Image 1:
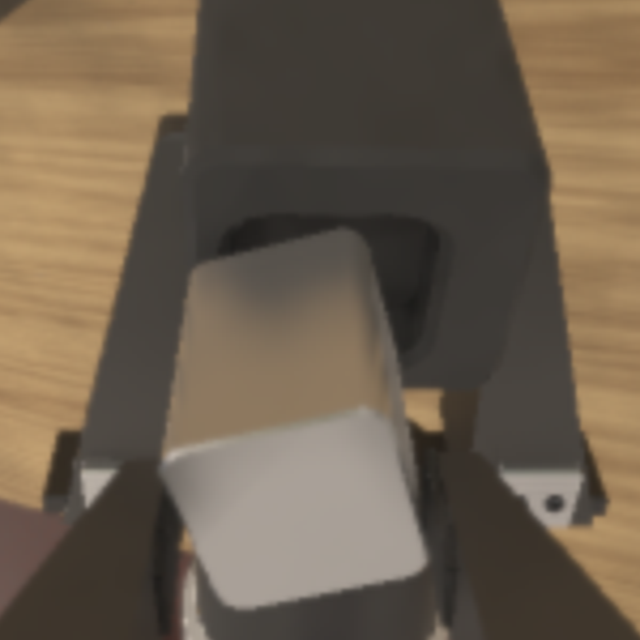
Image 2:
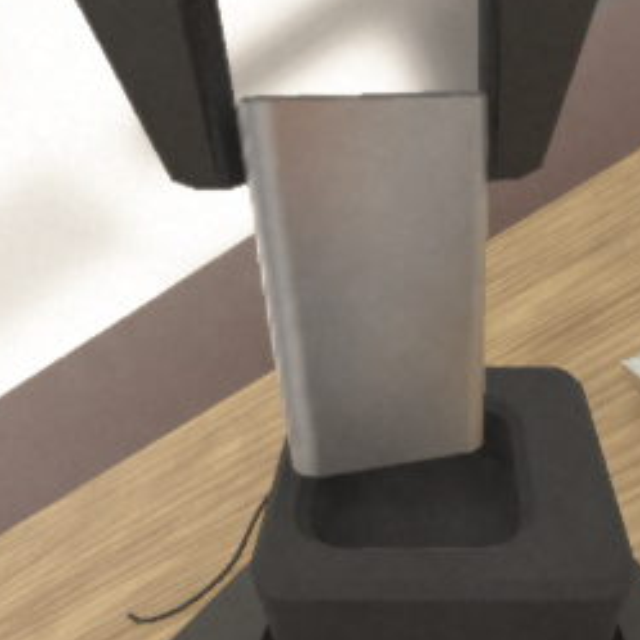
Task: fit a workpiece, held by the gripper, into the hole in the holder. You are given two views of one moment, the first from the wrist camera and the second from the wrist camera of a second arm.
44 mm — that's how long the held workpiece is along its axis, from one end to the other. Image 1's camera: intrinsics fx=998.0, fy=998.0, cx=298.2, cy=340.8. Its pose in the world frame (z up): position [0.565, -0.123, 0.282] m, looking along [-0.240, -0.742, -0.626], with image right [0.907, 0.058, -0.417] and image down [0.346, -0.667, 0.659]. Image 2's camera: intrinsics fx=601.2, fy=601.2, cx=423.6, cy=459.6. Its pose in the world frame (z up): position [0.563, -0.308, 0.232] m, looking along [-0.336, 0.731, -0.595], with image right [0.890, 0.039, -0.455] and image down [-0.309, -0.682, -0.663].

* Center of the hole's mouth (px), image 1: (332, 299)
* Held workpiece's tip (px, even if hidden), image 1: (295, 319)
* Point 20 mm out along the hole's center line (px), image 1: (338, 396)
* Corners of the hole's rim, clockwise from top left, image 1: (230, 222), (446, 225), (419, 365), (233, 363)
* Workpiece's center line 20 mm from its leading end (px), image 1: (297, 397)
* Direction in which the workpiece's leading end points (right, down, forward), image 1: [-0.01, -0.55, 0.83]
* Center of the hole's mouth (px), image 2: (416, 461)
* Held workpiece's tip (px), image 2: (376, 426)
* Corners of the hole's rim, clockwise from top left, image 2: (330, 401), (507, 400), (527, 538), (300, 539)
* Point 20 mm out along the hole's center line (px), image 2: (411, 356)
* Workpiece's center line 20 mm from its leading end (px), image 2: (366, 298)
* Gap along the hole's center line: 6.0 mm
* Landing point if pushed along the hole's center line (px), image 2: (379, 454)
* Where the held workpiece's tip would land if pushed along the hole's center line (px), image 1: (295, 291)
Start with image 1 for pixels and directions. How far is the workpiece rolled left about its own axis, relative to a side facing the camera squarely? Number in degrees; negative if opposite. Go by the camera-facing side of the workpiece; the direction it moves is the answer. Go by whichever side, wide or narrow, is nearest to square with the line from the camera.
15
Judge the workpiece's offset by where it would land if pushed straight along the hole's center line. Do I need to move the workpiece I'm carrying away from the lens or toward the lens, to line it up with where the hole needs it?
I need to move it away from the lens.
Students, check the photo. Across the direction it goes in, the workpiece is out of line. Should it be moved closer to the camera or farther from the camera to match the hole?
Farther
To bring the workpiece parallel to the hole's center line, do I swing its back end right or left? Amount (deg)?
0°
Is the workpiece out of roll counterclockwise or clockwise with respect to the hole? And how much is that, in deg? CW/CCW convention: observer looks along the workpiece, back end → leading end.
17° counterclockwise
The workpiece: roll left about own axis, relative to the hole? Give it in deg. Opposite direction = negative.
17
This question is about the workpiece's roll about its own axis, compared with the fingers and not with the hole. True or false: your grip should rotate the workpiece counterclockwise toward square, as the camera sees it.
False
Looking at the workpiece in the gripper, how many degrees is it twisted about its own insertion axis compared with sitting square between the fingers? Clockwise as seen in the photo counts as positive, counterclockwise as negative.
-14°
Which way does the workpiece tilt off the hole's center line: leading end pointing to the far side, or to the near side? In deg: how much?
14° to the far side
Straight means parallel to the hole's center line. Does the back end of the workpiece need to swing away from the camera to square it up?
Yes
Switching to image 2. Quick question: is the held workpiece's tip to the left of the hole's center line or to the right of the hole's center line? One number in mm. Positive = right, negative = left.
-5.9
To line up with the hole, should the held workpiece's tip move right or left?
Right
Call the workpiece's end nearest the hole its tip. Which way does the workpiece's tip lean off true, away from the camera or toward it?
Toward
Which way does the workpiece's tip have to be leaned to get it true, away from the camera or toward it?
Away
